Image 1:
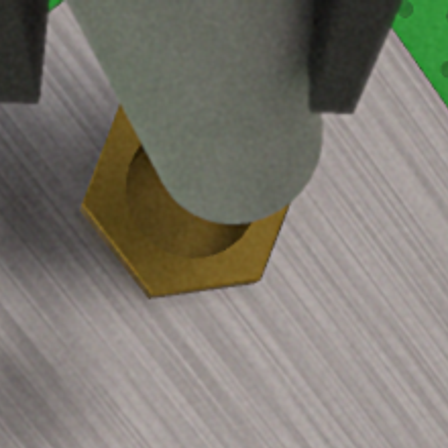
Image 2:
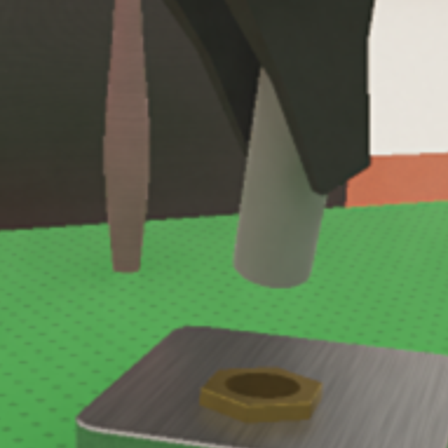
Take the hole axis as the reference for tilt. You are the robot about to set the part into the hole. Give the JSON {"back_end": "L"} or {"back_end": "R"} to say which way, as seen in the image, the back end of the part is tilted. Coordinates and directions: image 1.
{"back_end": "L"}
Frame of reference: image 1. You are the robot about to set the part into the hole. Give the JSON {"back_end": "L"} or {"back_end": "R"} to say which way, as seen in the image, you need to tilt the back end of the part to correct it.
{"back_end": "R"}
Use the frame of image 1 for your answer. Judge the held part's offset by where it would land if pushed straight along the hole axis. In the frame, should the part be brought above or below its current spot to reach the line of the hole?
Above
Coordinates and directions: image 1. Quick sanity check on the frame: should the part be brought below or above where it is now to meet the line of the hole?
Above
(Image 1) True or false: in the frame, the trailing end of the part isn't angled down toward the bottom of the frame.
True
